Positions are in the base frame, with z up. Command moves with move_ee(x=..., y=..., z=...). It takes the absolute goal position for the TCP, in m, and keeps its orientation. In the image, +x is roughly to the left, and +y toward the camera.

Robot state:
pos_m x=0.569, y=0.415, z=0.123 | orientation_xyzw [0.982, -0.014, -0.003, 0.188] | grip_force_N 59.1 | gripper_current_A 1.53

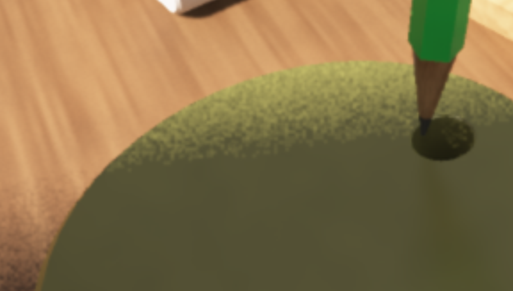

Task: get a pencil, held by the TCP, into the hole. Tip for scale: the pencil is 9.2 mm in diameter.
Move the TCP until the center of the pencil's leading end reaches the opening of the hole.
move_ee(x=0.566, y=0.413, z=0.120)
